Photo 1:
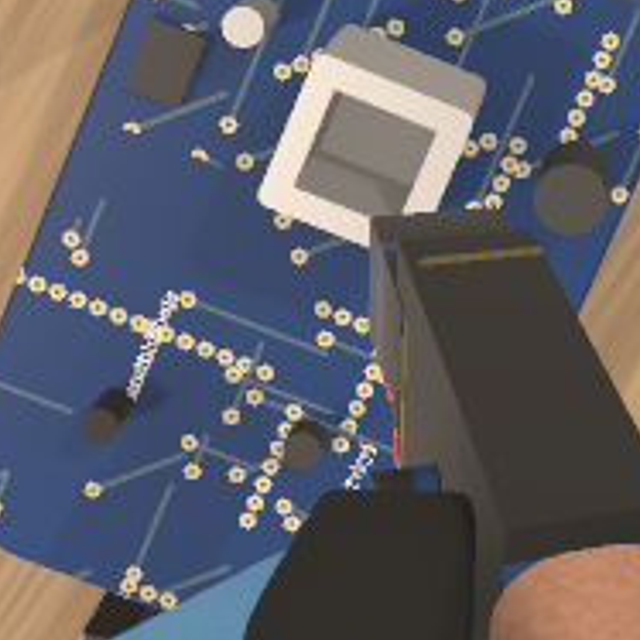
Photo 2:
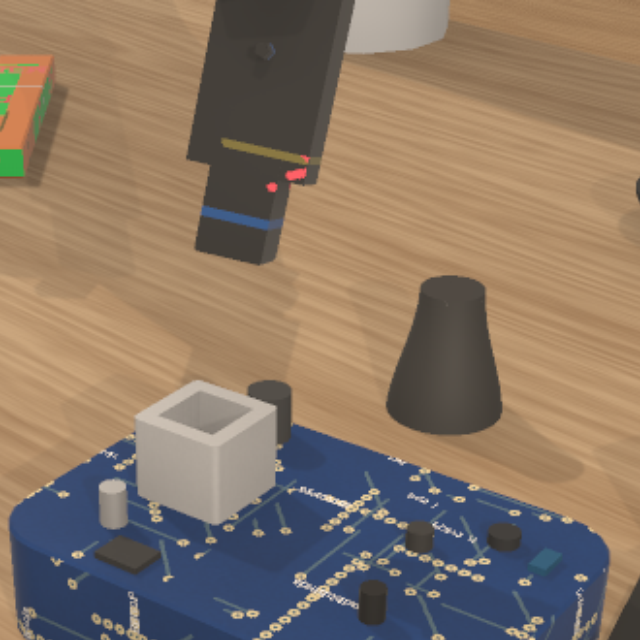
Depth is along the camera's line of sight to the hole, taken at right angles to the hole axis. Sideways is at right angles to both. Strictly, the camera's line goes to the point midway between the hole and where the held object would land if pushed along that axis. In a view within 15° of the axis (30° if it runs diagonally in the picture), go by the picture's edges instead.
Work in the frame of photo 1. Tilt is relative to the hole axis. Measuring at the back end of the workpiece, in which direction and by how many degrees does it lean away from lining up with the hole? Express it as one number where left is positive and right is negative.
-19°

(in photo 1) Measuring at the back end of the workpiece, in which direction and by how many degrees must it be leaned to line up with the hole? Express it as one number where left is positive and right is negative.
+19°

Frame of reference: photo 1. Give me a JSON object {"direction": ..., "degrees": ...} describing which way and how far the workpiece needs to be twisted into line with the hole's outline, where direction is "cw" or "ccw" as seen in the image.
{"direction": "cw", "degrees": 21}

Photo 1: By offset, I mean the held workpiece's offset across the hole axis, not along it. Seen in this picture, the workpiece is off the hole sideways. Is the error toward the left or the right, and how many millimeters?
Toward the right, 9 mm

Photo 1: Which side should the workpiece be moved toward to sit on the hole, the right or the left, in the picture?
left
